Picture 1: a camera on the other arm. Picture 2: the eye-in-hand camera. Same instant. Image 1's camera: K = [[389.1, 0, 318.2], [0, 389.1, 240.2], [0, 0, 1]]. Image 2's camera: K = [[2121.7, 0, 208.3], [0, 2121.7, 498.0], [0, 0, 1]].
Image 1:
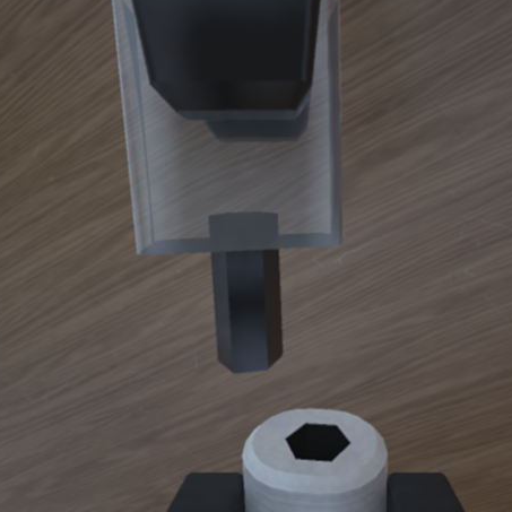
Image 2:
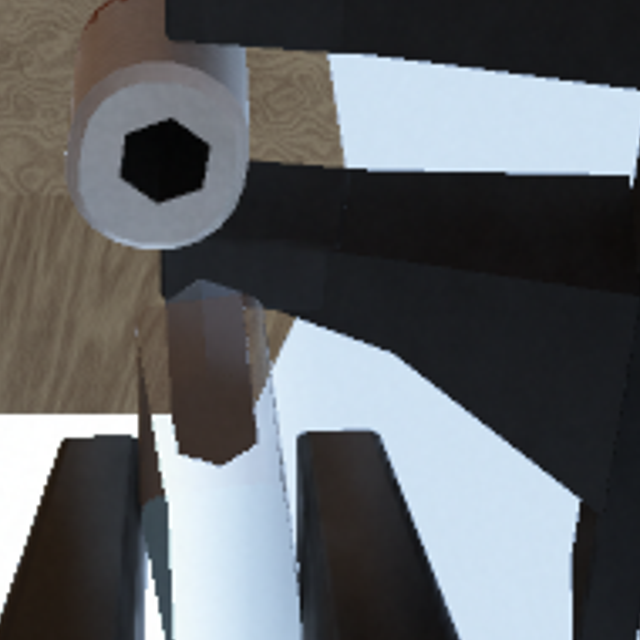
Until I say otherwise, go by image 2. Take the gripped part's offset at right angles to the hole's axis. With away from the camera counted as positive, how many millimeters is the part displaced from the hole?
7.3 mm

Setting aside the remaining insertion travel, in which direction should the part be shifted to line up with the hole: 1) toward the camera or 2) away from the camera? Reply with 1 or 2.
1

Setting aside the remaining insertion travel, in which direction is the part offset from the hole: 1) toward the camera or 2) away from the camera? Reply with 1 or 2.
2

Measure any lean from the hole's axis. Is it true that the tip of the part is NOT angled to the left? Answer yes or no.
no

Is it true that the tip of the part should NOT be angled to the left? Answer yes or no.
yes

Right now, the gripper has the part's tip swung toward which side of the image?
Left

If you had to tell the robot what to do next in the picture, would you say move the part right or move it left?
I'd say move it left.

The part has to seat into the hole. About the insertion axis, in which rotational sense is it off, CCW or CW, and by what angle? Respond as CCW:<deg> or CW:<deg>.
CCW:17
